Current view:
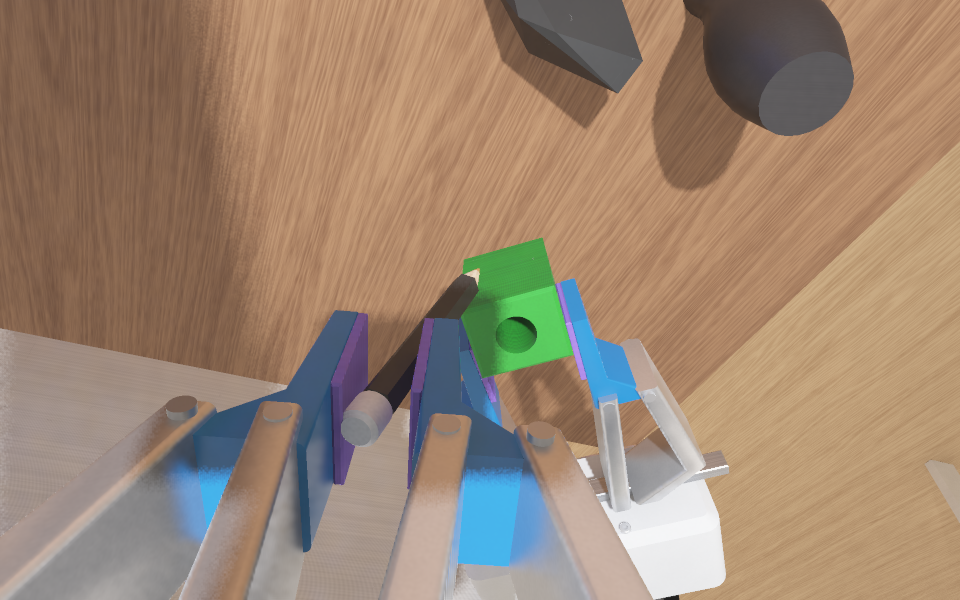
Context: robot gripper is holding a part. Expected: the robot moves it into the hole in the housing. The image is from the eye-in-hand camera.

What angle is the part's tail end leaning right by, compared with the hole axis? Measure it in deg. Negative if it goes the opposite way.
-14
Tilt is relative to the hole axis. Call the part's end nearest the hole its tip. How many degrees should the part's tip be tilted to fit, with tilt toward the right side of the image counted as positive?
-14°
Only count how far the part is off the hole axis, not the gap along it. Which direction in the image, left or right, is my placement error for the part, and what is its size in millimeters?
Left, 11 mm
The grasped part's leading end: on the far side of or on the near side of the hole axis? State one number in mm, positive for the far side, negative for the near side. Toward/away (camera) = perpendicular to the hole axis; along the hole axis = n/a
-23
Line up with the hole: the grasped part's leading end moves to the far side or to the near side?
far side
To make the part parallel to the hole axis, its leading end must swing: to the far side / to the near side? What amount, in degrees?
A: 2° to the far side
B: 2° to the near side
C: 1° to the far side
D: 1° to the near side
B
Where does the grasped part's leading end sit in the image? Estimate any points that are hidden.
(478, 269)
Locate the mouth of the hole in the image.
(516, 335)
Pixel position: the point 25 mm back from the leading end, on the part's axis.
(455, 299)
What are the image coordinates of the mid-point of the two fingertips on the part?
(395, 361)
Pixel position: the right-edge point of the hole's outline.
(537, 334)
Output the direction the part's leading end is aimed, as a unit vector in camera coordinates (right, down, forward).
[0.25, -0.38, 0.89]
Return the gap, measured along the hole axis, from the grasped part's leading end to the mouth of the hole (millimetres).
0
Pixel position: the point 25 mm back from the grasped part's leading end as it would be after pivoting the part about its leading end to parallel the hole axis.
(477, 302)
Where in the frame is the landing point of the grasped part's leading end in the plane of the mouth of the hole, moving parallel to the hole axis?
(478, 269)
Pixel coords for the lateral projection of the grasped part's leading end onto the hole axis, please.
(516, 335)
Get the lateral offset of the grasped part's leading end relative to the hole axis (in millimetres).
26
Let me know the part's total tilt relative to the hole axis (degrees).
14
